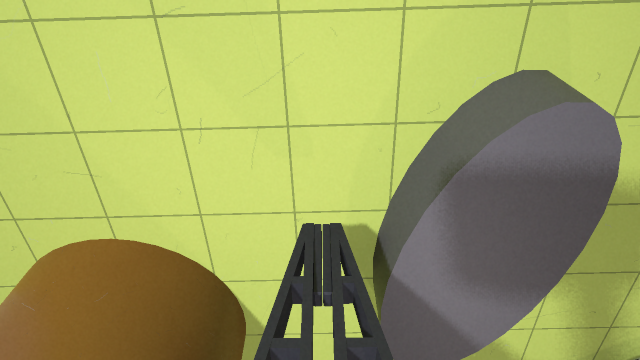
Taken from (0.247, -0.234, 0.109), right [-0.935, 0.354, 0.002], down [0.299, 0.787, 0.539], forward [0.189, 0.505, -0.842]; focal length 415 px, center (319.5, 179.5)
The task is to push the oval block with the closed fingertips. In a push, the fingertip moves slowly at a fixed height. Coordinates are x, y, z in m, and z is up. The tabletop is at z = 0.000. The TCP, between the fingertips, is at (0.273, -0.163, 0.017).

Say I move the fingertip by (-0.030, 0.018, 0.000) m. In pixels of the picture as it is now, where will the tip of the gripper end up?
(440, 246)

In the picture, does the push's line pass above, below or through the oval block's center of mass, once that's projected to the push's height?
Through it

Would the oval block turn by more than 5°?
No
